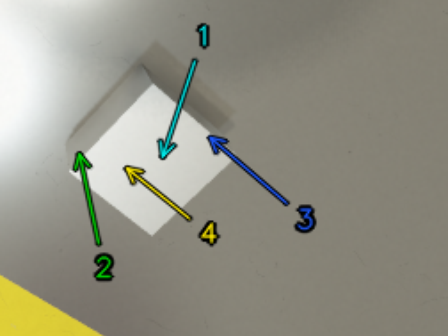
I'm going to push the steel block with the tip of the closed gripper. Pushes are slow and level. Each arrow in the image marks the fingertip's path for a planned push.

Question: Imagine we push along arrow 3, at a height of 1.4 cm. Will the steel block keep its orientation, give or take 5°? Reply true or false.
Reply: false
